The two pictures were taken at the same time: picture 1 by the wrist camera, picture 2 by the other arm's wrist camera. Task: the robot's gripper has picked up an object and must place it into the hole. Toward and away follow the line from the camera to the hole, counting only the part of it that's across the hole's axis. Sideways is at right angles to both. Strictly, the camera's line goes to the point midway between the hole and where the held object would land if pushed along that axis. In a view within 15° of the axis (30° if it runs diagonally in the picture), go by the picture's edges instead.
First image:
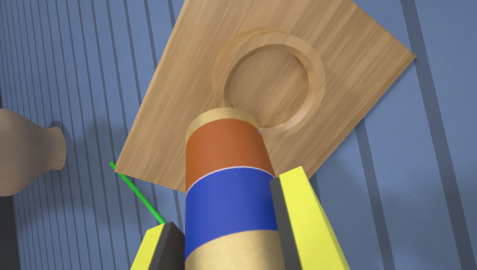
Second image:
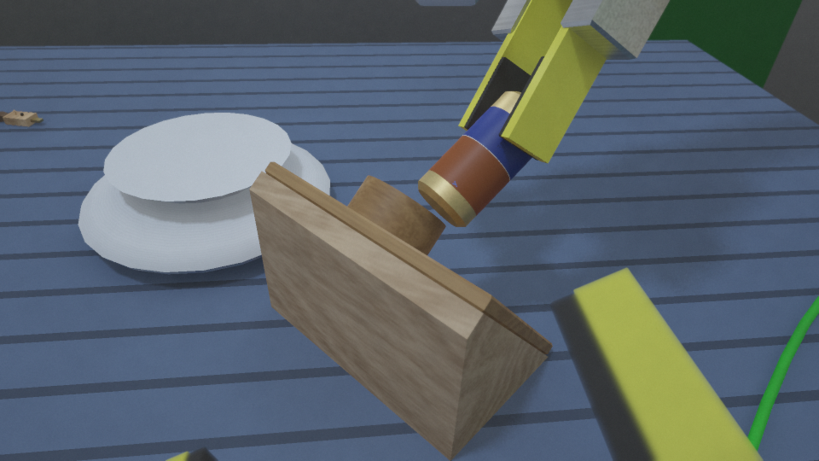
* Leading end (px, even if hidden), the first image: (222, 133)
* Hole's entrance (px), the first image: (271, 94)
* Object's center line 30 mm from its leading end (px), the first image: (237, 224)
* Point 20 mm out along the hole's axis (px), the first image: (294, 126)
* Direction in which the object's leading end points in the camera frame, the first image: [-0.16, -0.67, 0.73]
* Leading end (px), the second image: (437, 208)
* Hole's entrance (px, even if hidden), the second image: (406, 201)
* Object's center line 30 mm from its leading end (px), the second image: (498, 145)
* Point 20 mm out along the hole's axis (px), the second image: (436, 156)
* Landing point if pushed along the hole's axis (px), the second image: (434, 213)
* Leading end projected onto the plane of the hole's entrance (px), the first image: (222, 129)

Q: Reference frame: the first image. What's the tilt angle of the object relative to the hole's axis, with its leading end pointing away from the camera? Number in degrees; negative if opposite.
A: -11

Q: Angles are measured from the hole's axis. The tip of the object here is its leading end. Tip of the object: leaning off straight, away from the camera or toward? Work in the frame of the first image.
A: Toward

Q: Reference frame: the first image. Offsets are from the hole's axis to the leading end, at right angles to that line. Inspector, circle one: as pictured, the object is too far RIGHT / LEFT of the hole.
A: Left

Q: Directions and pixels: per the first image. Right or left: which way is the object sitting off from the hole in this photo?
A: left

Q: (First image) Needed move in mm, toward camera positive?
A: 5 mm

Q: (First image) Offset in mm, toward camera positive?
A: -5 mm

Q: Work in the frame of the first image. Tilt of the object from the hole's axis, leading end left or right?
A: Right

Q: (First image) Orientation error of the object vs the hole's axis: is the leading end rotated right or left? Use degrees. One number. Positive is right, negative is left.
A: +4
